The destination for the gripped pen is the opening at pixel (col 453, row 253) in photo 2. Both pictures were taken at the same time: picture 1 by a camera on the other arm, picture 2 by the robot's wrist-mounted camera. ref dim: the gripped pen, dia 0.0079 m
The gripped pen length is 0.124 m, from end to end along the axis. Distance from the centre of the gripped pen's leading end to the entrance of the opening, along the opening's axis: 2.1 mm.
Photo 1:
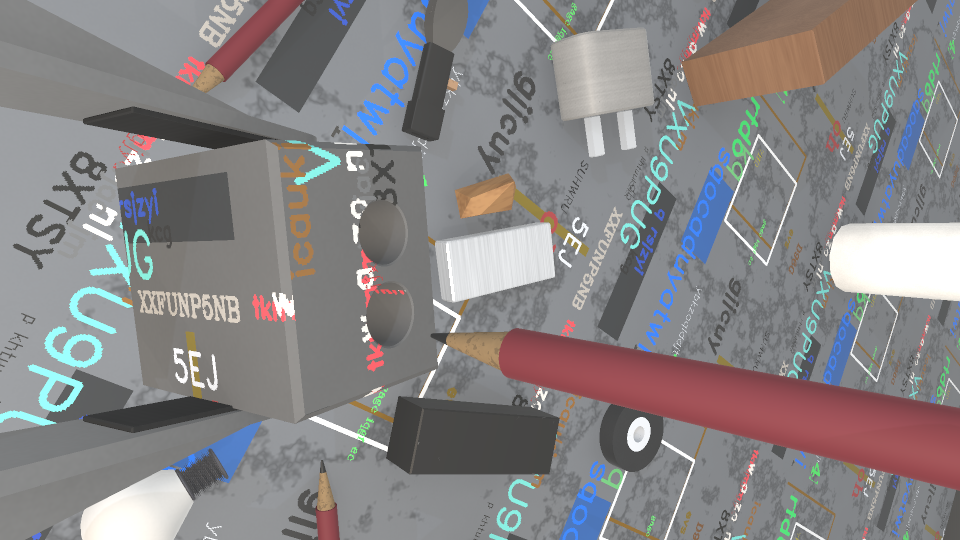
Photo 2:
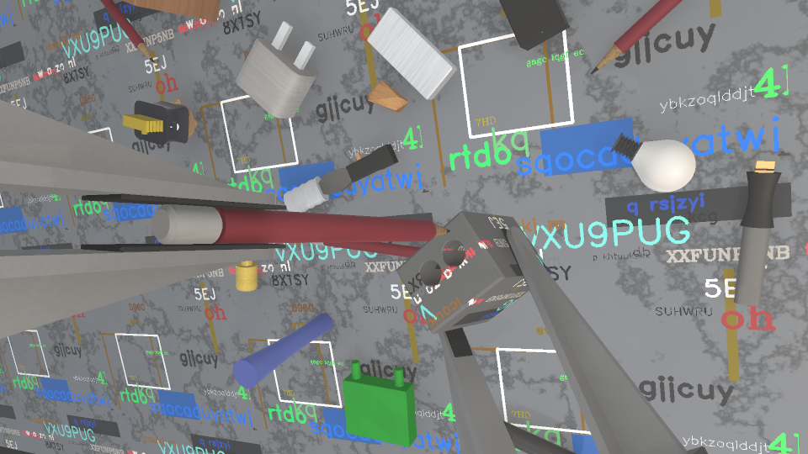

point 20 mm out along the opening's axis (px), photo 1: [488, 321]

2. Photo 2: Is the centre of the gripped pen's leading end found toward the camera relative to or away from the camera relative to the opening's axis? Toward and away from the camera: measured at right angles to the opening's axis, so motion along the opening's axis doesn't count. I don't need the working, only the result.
away

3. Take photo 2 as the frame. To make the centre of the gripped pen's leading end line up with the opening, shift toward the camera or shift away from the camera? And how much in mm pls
0.6 mm toward
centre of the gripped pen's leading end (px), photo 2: [449, 231]
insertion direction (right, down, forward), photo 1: [-0.80, -0.01, 0.60]

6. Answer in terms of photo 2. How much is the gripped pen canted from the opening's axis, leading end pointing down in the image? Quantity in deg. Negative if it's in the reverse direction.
-1.1
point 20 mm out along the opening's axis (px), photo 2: [424, 253]
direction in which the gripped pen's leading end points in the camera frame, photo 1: [-0.75, -0.09, 0.65]
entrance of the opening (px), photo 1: [391, 314]
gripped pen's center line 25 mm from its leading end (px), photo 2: [417, 230]

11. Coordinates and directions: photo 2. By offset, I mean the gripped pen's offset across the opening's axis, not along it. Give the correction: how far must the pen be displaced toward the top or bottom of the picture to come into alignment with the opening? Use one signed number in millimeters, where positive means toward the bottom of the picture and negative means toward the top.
+8.8 mm
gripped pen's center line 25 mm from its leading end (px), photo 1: [551, 361]
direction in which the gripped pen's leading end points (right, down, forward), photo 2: [0.53, 0.01, 0.85]

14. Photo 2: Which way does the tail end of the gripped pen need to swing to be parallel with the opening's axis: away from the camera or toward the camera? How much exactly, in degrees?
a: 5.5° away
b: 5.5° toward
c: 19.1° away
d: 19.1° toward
a

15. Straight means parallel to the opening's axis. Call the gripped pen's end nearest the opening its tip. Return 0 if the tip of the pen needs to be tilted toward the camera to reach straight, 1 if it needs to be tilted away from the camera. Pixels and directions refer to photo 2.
0
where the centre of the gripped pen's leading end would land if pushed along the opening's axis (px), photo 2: [452, 231]
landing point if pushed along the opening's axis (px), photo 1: [422, 334]
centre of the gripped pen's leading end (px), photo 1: [432, 335]

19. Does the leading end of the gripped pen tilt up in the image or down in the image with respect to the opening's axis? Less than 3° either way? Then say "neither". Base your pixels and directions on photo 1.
up
